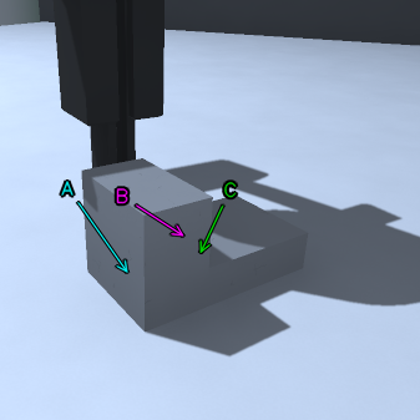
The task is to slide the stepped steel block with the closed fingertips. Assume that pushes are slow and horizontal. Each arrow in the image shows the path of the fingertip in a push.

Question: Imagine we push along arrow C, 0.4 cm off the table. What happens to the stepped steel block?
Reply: It slides, and turns clockwise by about 30° (seen from above).
